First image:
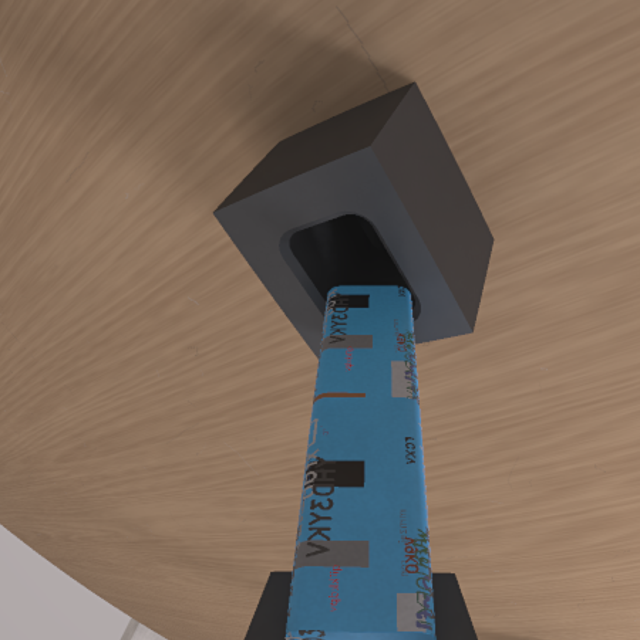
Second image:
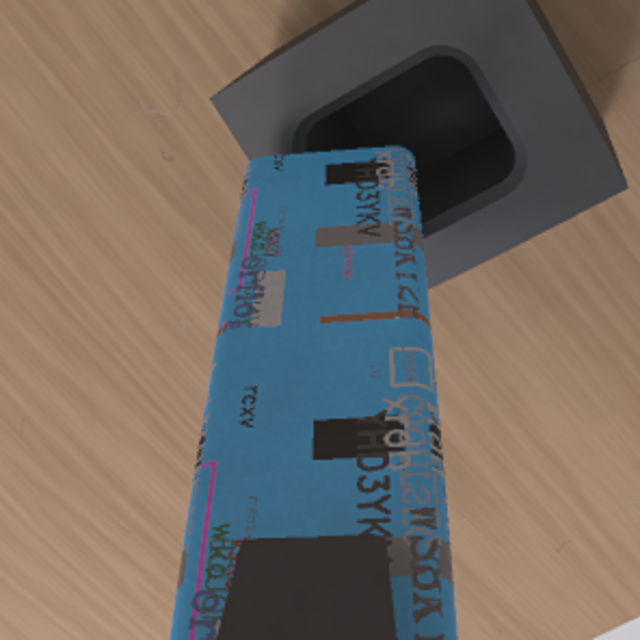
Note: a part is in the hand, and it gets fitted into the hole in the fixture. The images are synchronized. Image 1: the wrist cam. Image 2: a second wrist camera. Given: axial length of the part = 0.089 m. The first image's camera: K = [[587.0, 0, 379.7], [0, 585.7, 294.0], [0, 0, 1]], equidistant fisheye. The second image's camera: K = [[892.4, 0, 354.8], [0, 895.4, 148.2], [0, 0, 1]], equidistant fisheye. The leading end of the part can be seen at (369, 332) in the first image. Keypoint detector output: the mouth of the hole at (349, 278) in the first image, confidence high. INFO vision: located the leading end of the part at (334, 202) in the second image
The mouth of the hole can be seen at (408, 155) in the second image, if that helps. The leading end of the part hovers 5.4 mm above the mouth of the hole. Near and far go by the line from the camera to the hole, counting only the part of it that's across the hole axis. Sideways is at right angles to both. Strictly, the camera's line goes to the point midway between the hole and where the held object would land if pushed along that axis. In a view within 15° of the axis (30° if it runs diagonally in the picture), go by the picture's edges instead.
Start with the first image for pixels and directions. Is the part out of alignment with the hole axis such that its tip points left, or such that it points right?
Left
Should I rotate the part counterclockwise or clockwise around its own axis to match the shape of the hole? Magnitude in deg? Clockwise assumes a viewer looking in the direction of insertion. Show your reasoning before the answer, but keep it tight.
Across its tip, its midline runs from (329, 332) to (409, 332)
Matched to the hole, that would run from (334, 347) to (405, 316)
So it's rolled about 28° clockwise
So: 28 deg counterclockwise
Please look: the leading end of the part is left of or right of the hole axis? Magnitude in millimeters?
10.6 mm right
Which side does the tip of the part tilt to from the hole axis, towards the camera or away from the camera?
Away
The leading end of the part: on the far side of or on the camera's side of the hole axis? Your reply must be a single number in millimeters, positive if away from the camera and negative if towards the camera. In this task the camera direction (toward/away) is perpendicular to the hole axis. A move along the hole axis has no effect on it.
9.3
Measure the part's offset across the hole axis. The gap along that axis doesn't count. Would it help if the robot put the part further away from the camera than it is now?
No
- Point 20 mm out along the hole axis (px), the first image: (322, 330)
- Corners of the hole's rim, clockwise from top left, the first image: (278, 241), (359, 213), (420, 315), (341, 333)
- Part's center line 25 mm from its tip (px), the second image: (331, 301)
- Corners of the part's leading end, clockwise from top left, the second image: (242, 157), (413, 144), (420, 244), (261, 256)
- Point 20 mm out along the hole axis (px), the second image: (393, 194)
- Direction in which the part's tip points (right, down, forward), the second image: [0.00, -0.53, 0.85]
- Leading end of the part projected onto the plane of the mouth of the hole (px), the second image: (340, 192)
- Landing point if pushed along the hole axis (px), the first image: (375, 318)
